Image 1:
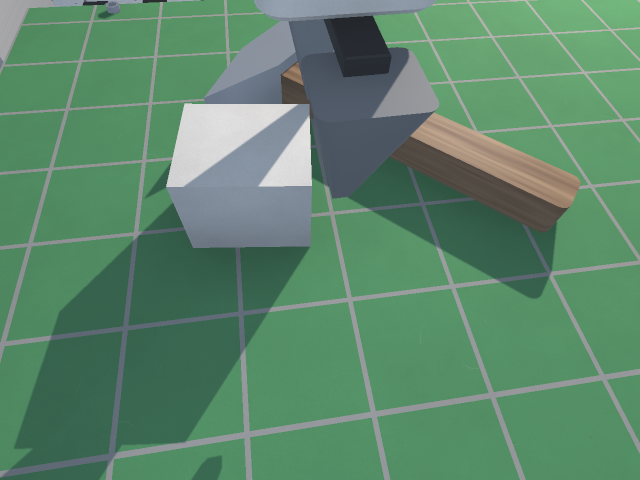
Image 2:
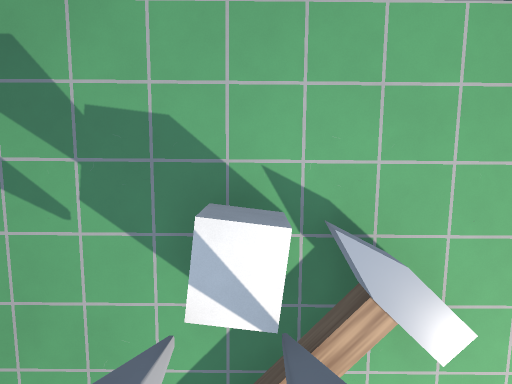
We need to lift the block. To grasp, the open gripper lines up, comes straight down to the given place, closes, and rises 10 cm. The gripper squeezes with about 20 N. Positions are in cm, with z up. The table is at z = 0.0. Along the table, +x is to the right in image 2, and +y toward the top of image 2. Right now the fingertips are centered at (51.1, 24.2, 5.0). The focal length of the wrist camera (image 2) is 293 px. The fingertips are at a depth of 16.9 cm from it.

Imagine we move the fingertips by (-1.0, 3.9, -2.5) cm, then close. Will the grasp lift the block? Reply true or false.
false

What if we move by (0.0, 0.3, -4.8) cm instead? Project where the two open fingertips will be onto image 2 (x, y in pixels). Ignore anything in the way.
(192, 296) and (276, 294)

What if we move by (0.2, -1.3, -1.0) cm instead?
(182, 350) and (283, 348)
